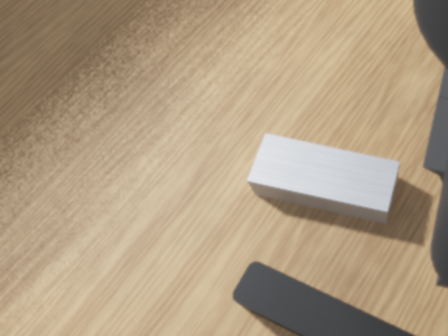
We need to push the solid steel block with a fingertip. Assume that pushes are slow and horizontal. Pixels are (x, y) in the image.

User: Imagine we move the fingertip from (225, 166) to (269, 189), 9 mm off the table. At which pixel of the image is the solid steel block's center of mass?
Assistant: (325, 178)

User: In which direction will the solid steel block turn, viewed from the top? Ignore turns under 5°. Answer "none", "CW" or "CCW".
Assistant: CCW
